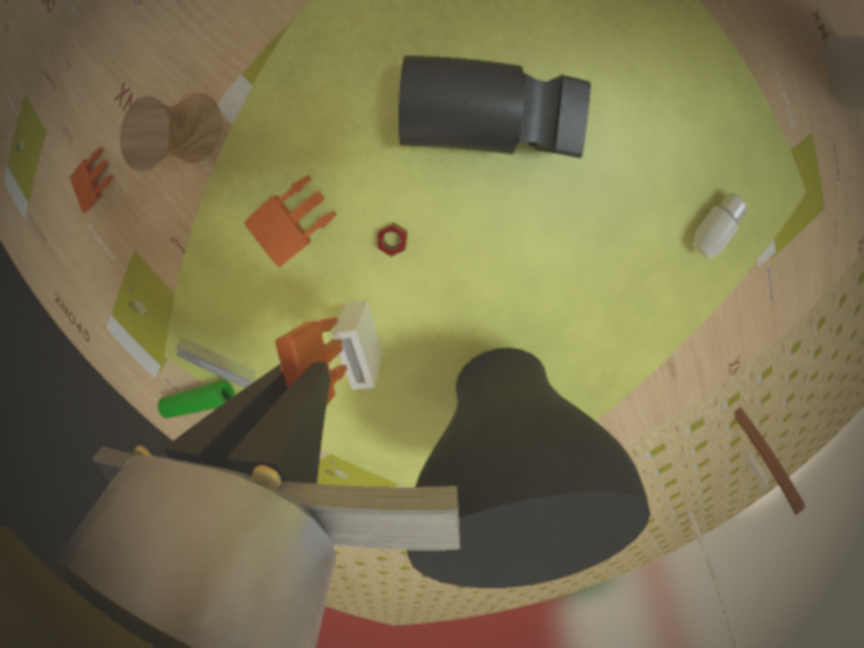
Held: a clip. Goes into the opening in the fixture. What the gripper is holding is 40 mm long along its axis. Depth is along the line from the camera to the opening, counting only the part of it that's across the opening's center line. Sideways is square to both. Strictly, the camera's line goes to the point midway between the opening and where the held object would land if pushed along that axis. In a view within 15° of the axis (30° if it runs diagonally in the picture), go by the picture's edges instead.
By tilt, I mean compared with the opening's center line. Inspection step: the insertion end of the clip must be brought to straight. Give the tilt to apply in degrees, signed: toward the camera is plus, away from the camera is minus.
12°
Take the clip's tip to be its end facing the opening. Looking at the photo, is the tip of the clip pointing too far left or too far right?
It's pointing too far right.
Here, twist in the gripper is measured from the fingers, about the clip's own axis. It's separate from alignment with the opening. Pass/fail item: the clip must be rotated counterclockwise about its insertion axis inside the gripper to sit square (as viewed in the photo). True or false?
False
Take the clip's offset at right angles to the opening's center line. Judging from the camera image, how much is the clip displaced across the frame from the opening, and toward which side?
9 mm toward the left
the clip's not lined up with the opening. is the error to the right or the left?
to the left
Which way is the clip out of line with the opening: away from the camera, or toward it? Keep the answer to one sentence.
It is out of line toward the camera.
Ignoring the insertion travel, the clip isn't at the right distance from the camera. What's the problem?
It's too close to the camera.
